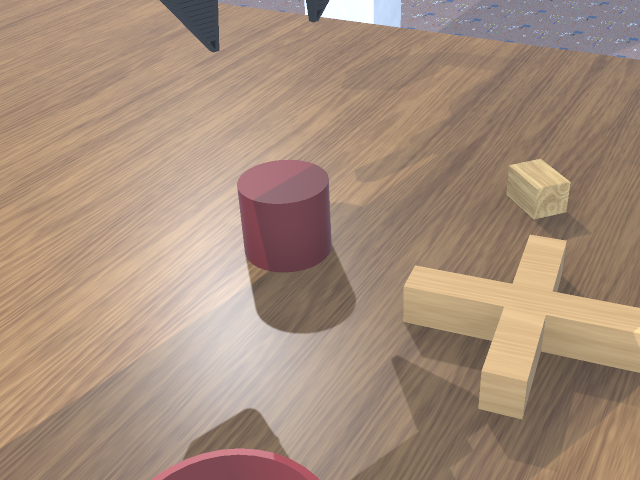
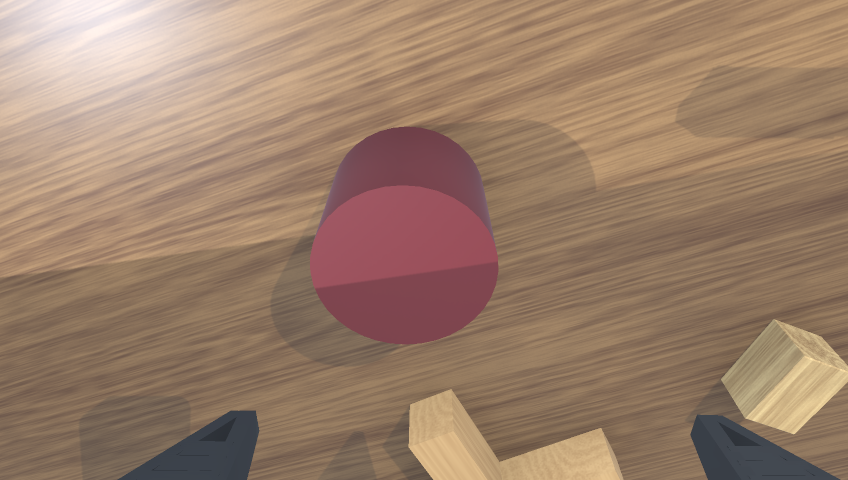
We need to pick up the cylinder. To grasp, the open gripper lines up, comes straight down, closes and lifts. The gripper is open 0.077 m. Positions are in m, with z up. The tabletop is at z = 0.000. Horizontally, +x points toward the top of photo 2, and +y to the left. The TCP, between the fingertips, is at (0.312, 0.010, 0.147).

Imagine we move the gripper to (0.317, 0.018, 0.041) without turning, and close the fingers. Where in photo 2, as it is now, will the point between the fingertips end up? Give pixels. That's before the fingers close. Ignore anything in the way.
(429, 162)

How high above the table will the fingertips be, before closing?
0.041 m

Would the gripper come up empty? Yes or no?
Yes

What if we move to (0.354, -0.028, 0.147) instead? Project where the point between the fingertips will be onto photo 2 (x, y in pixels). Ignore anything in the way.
(759, 212)

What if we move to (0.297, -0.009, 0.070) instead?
(516, 260)

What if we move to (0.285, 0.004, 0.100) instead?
(481, 361)

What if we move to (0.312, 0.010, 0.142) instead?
(473, 401)

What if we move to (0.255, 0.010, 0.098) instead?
(455, 433)

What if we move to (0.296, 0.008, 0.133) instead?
(476, 424)
